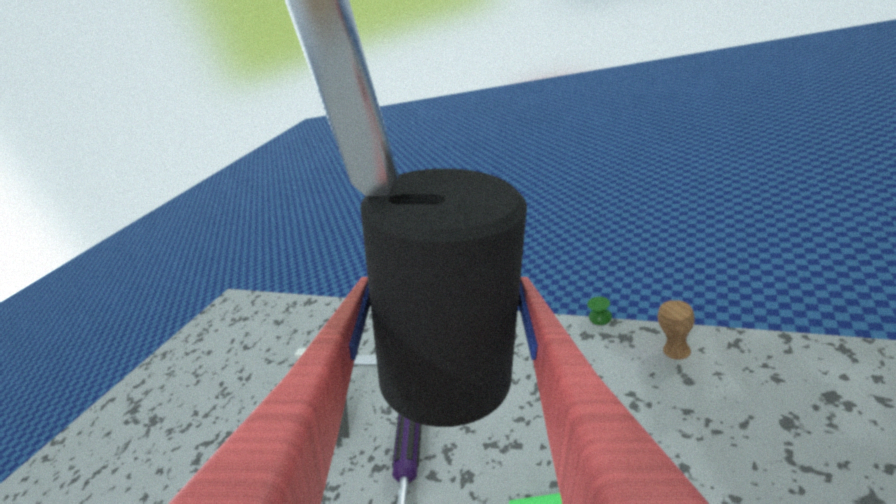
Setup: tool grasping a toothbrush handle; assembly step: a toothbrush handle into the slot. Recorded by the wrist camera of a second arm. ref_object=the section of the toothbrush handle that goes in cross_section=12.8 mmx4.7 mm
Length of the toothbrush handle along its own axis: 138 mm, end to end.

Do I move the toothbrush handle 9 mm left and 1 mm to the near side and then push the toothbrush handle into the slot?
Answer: No. That move goes the wrong way. Tilt the toothbrush handle's rear end 11 deg right and 6 deg to the far side, pivoting on its leading end. Turn it 13 deg counterclockwise, as seen from its rear end. Move the toothbrush handle 9 mm right and 1 mm to the near side. Then push it straight in.

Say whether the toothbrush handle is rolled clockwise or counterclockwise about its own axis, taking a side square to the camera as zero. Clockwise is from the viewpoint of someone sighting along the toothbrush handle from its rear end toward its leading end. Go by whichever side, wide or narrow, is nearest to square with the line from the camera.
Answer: clockwise

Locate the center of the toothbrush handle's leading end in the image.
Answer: [379, 192]

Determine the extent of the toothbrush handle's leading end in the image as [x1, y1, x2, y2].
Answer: [364, 189, 393, 196]

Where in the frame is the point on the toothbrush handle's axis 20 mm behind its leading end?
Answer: [354, 116]

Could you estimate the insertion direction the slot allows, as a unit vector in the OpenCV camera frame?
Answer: [0.00, 0.87, 0.50]

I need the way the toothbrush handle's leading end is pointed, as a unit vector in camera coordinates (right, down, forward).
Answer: [0.19, 0.78, 0.59]

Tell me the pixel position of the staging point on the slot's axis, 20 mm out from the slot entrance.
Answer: [413, 119]

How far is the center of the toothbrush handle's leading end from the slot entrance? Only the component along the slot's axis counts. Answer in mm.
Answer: 2 mm

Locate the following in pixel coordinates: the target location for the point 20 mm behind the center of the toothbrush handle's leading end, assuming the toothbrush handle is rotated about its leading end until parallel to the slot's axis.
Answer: [372, 111]

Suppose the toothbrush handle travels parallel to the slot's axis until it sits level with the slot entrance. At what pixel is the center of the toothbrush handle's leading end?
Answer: [379, 198]
